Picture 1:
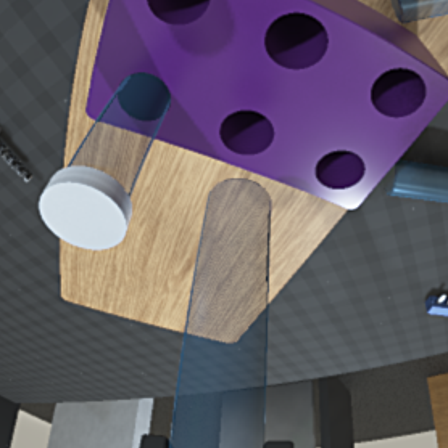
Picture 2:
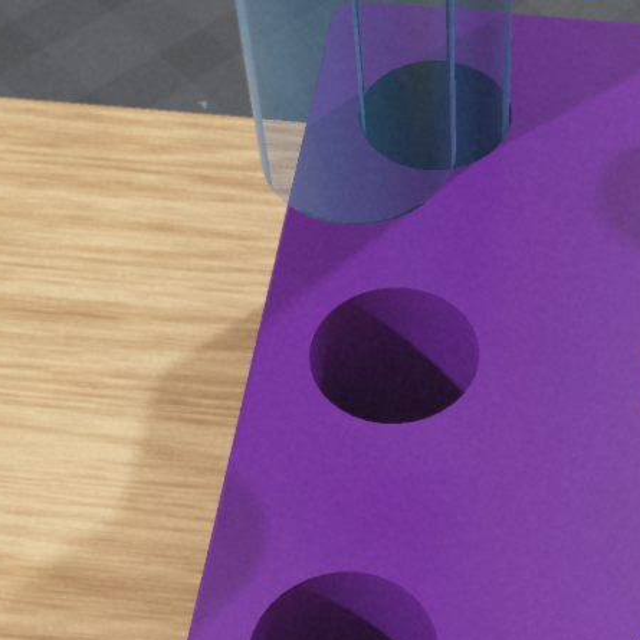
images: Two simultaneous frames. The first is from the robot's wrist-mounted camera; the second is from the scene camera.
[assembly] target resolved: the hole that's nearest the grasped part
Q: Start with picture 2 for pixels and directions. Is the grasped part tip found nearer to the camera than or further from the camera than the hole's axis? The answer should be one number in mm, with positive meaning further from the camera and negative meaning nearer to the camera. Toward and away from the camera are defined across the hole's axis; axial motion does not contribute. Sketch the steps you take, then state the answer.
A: Picture 2: tip at (358, 156), hole at (394, 353)
Picture 1: tip at (239, 200), hole at (246, 133)
Let g be the gap along the axis, d the offset away from picture 2's camera, and s the offset to the right in picture 2
s ≈ -2.7 mm
In picture 2 it looks 23.8 mm out along the axis: 0.6 g + 0.8 d + 0.01 s = 23.8
In picture 1 it looks 0.6 mm across the axis (right is positive): -1.0 d + 0.08 s = 0.6
Solving: g = 40.8 mm, d = -0.8 mm
=> -0.8

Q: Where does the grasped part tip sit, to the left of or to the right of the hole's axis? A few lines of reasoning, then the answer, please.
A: Tip at (358, 156), hole at (394, 353)
Gap along the axis ≈ 40.8 mm
Pushed straight in, it lands at (375, 359)
Its miss has a component of 19.0 px to the left
Scale that way ≈ 7.1 px/mm
Offset = 19.0 / 7.1 = 2.7 mm
=> left

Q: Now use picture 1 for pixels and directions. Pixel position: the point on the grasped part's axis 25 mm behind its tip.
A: (233, 253)

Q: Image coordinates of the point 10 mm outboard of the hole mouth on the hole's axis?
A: (245, 146)

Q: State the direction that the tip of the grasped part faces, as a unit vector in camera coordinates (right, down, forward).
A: [0.00, -0.78, 0.63]

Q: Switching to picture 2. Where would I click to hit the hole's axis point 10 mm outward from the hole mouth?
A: (391, 309)

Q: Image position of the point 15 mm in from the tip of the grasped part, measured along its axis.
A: (350, 63)

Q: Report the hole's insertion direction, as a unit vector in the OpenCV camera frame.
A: [-0.02, 0.56, 0.83]

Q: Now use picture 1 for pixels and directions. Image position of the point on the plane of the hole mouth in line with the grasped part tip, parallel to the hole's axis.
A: (247, 138)
